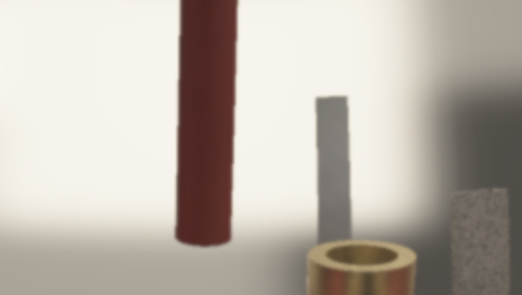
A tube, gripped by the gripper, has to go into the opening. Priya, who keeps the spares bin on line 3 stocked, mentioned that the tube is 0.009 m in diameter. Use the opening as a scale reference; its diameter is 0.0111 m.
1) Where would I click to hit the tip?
[203, 237]

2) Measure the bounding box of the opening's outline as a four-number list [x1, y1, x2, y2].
[325, 244, 398, 265]

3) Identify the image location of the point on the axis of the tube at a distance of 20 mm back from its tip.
[206, 113]

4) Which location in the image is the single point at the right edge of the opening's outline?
[398, 254]

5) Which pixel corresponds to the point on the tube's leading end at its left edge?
[175, 236]

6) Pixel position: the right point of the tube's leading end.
[231, 239]

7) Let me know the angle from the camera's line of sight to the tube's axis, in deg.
71.5

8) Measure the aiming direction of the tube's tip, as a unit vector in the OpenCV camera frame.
[-0.02, 1.00, 0.09]

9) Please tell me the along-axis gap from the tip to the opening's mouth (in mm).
0.4

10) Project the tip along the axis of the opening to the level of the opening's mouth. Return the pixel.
[203, 240]

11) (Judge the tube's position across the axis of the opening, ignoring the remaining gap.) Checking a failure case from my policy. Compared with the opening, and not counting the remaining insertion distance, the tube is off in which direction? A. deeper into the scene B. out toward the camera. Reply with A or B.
A

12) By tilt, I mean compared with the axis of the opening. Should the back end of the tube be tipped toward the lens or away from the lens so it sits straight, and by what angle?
Away from the lens, 3.0°

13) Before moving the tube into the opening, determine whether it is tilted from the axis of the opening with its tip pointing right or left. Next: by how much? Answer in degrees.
1.6° left
